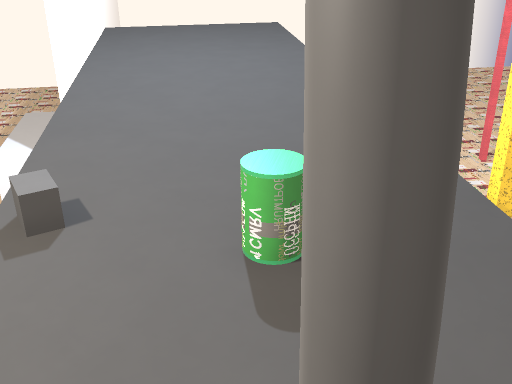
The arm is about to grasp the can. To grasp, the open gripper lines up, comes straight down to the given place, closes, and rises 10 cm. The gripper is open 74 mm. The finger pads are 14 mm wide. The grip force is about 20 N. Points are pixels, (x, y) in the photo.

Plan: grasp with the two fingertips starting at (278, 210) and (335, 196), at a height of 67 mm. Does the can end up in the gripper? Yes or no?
No
